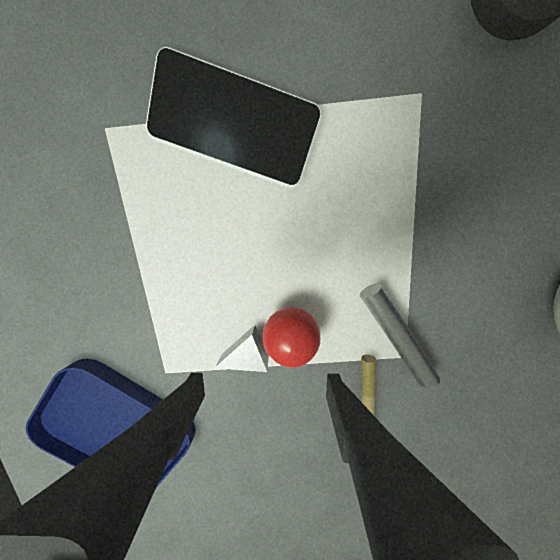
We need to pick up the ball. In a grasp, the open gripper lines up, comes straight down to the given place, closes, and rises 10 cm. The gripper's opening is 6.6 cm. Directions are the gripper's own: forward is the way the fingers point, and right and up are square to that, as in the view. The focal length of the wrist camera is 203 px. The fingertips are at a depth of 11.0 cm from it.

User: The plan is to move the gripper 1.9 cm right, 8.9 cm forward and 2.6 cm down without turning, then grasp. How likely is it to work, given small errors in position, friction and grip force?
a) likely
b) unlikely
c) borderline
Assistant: c

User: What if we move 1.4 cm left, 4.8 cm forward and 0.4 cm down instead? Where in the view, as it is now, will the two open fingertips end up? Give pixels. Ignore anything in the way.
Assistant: [209, 343] and [294, 343]

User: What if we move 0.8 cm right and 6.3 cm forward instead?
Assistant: [241, 330] and [320, 330]
